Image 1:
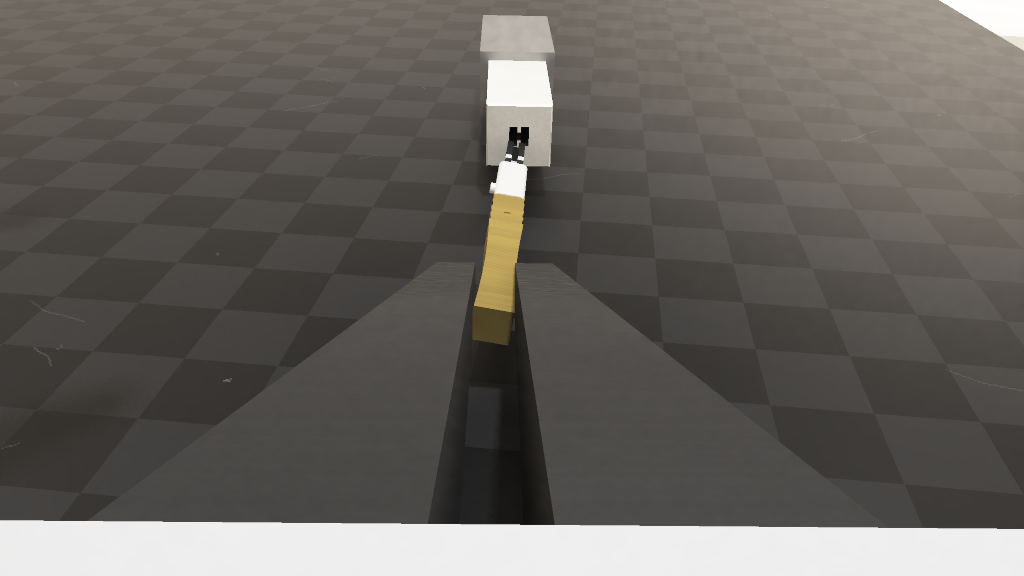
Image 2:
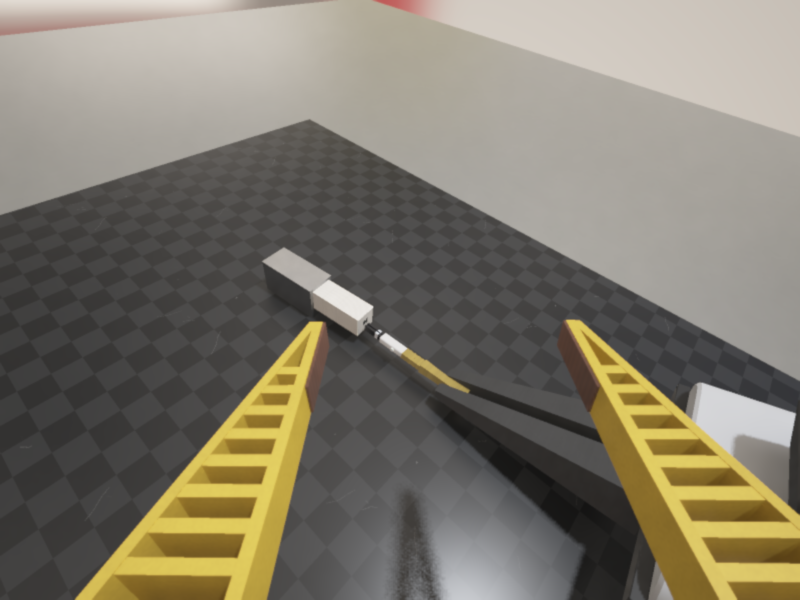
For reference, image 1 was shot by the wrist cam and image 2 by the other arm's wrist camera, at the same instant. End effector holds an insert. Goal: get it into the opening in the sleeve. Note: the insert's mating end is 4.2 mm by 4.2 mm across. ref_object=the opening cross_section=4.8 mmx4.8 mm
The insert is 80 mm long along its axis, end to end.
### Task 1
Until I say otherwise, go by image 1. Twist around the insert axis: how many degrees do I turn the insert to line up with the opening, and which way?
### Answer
9°, counterclockwise
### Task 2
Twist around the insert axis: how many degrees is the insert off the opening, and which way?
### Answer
9°, clockwise
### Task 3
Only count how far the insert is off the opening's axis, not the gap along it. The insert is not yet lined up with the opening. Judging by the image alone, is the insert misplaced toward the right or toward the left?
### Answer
Toward the left
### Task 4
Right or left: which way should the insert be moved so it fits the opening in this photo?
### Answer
right
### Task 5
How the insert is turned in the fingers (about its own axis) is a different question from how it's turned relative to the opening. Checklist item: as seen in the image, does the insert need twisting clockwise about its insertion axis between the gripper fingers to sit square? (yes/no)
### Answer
No
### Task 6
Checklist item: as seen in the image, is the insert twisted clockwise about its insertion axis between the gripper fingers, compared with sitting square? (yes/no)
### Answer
Yes
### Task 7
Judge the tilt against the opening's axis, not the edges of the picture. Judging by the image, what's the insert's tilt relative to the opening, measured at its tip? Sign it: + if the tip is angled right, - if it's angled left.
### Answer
4°
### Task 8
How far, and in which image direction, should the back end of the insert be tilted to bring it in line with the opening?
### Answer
4° to the right
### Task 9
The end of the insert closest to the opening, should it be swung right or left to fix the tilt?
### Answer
It should be swung left.
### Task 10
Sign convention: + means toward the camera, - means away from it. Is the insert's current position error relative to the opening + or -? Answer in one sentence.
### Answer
The error is -.
